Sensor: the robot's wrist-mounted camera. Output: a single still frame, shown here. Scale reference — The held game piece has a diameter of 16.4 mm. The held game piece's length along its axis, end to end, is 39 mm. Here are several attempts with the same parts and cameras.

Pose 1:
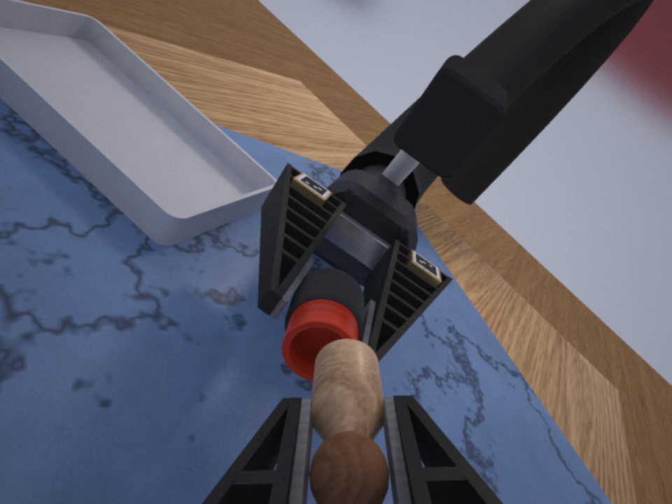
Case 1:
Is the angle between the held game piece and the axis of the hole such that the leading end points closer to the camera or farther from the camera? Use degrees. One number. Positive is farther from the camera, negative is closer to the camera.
+2
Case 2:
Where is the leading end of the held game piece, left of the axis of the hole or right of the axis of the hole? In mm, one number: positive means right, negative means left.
+8
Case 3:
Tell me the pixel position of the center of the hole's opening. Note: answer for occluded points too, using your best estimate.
(319, 353)

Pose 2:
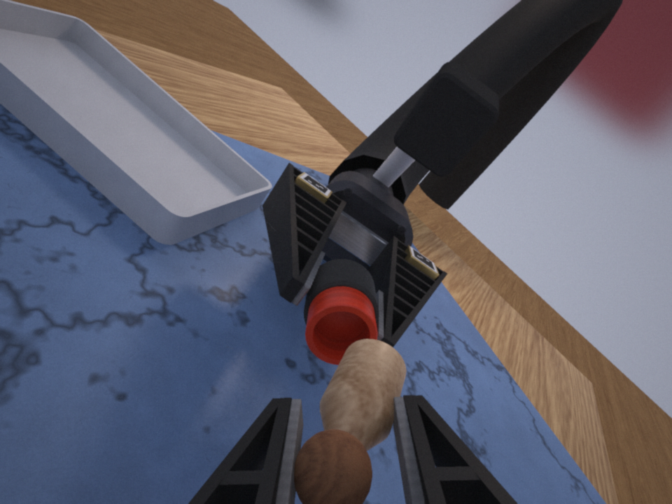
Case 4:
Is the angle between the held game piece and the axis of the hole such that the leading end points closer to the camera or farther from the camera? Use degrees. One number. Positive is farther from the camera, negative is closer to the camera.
0
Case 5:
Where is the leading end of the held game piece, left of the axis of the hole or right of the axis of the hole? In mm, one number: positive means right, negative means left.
+9
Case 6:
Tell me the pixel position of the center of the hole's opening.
(341, 336)

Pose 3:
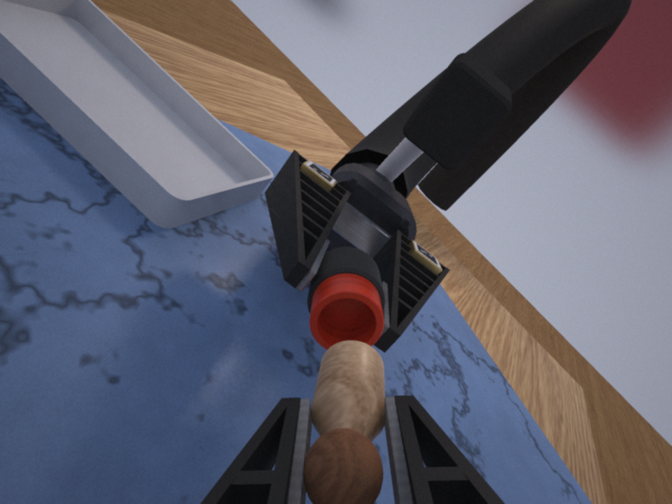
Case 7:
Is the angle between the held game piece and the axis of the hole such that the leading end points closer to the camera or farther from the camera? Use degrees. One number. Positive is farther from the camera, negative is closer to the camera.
+3
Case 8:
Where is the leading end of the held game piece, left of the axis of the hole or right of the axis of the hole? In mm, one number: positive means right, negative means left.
+1
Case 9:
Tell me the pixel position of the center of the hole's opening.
(346, 324)

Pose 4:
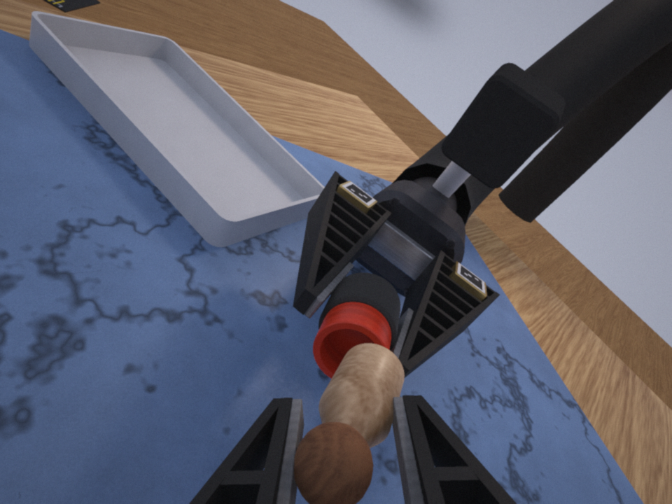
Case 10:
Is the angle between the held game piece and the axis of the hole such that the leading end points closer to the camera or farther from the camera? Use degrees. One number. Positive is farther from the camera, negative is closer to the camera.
+3
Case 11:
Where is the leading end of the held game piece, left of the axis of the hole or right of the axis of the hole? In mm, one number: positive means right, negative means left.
+7
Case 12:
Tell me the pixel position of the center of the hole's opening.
(349, 355)

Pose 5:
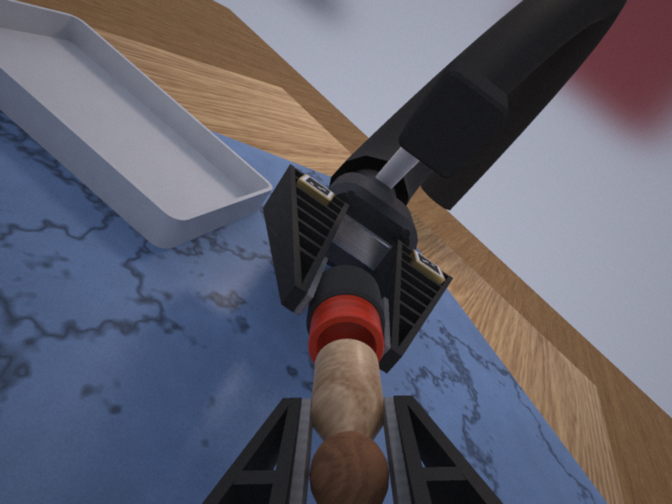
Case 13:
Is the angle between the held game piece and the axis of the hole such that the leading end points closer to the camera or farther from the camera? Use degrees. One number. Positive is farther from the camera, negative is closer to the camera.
0
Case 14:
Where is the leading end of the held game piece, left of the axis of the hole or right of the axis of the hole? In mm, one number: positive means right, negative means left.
0
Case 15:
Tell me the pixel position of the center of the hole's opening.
(346, 347)

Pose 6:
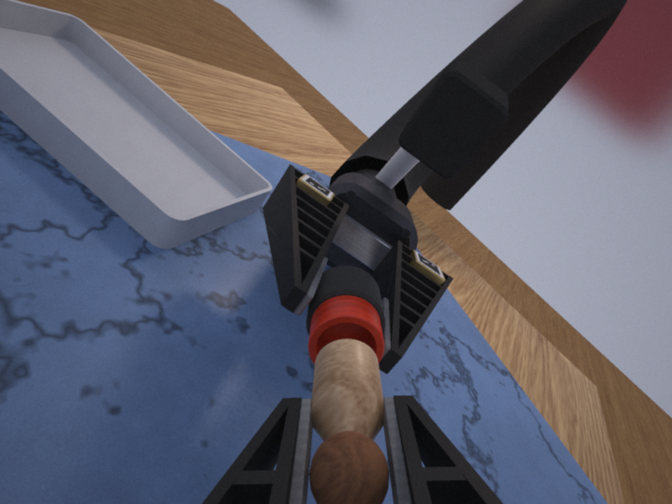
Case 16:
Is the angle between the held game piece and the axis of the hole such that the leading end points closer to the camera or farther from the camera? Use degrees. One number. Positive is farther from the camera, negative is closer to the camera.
0
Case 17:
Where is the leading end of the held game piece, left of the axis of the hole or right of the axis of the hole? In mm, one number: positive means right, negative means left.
0
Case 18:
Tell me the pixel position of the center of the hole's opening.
(346, 348)

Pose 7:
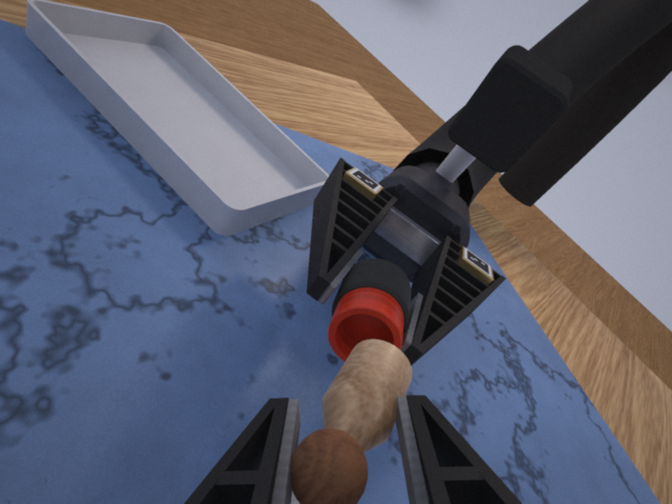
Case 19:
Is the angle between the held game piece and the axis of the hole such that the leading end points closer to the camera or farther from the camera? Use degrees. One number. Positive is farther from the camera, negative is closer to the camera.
-3
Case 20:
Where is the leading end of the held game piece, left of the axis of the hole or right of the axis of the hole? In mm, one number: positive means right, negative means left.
+6
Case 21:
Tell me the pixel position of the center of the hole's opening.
(364, 339)

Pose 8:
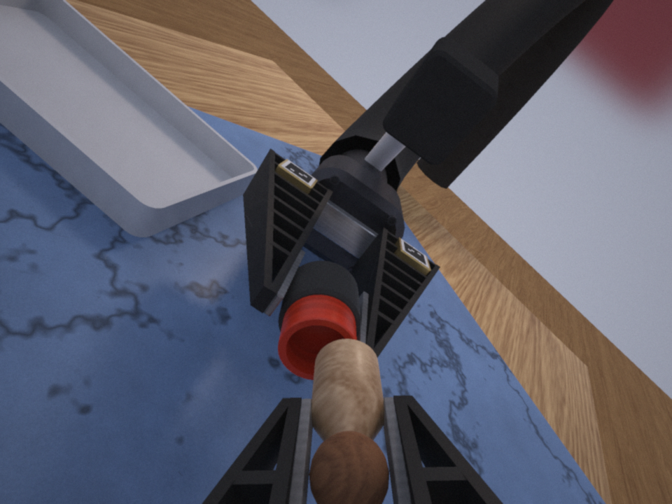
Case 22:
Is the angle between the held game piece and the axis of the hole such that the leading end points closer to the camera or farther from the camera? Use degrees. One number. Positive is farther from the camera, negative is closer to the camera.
+4
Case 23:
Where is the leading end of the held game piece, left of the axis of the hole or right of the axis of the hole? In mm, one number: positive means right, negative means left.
+8
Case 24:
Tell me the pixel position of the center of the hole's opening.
(317, 351)
